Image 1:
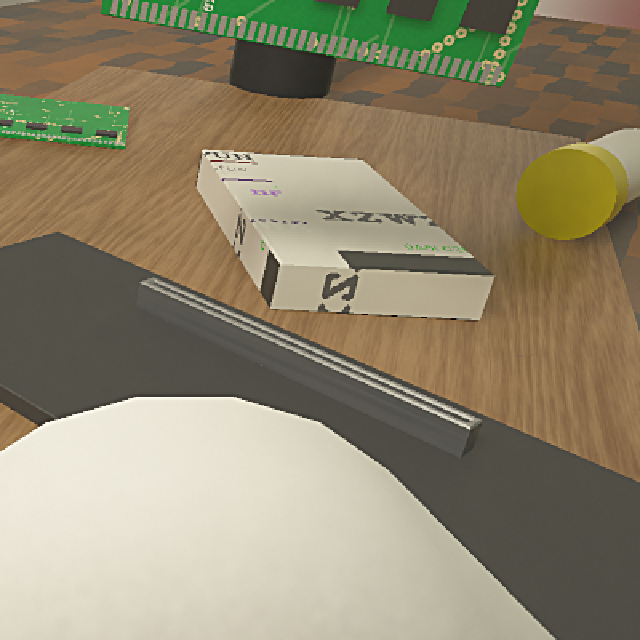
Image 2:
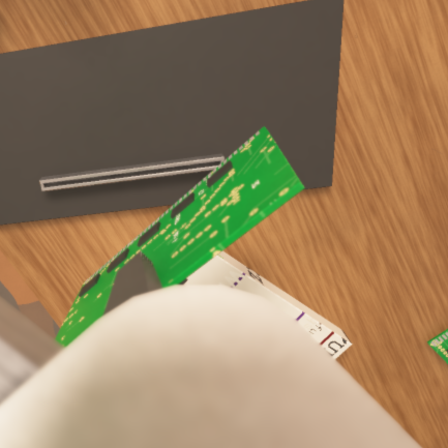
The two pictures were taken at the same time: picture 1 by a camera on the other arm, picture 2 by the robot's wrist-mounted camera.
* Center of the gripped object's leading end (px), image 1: (296, 49)
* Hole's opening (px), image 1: (292, 342)
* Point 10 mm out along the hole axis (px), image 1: (302, 301)
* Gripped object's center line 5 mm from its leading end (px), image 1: (304, 24)
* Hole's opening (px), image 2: (129, 174)
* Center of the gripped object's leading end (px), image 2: (165, 214)
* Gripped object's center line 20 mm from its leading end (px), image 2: (159, 236)
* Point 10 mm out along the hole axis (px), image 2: (128, 180)
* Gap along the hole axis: 60.6 mm
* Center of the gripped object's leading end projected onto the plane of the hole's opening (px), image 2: (160, 170)
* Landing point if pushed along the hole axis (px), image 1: (239, 319)
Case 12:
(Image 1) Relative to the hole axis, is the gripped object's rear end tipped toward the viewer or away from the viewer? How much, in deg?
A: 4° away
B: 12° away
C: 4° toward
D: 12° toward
C
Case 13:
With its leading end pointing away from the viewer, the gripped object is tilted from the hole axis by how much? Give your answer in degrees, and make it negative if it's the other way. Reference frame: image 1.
4
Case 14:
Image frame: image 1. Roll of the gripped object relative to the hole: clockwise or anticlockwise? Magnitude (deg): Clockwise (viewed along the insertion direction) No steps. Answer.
Anticlockwise, 37°
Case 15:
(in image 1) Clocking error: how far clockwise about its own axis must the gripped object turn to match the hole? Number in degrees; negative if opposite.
37
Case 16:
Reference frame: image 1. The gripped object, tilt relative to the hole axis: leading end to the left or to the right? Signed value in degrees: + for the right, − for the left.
-5
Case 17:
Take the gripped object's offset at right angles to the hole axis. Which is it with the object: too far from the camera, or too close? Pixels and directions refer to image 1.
Too far from the camera, 6.8 mm.
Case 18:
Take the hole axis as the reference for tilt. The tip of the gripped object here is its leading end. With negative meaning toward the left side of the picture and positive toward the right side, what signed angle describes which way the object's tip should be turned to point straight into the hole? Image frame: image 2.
-6°
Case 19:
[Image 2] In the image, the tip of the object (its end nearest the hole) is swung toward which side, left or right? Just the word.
right
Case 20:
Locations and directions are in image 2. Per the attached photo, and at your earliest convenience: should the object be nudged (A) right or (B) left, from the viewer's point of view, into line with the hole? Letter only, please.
B
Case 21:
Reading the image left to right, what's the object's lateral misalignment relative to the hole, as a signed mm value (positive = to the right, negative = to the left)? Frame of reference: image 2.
+14.0 mm
